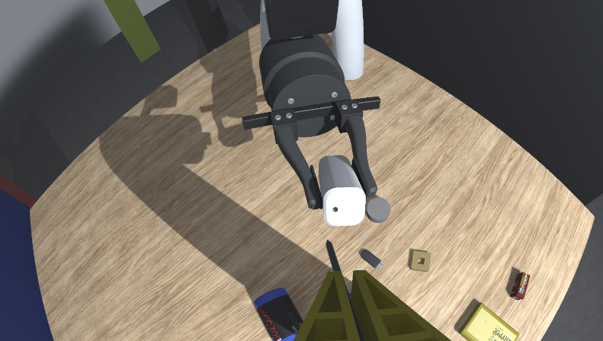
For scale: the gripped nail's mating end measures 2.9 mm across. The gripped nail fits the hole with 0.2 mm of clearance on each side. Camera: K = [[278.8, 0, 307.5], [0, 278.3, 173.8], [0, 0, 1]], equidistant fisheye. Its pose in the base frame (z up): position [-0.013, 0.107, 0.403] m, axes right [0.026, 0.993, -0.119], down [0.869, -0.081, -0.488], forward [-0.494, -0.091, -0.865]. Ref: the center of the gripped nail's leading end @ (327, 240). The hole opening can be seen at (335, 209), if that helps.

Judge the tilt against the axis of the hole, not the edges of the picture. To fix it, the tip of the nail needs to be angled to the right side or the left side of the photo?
It needs to be angled to the right side.

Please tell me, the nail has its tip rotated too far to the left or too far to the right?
Too far to the left.

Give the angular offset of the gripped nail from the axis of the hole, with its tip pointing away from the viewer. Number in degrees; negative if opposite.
6

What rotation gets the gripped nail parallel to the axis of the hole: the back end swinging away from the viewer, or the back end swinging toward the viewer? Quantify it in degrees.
away, 6°

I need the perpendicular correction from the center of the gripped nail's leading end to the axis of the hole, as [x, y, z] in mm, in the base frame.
[-0.1, 6.3, -0.5]

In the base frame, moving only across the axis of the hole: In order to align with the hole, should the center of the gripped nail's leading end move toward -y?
no

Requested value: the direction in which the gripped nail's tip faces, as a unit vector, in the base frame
[-0.69, -0.14, -0.71]

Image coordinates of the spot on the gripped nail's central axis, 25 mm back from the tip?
(336, 269)

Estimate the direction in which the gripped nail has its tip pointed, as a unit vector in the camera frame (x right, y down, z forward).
[-0.08, -0.24, 0.97]

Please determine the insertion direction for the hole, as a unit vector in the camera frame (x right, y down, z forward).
[-0.01, -0.35, 0.94]

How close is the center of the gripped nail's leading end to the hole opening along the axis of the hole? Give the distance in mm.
29.1 mm

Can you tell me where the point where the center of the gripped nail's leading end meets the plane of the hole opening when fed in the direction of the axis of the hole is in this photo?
(323, 210)

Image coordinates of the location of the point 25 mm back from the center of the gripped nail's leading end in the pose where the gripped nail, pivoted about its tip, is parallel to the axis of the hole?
(332, 276)

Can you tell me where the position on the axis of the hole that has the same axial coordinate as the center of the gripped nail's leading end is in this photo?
(341, 239)

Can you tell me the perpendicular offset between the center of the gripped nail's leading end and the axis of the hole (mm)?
6.3 mm
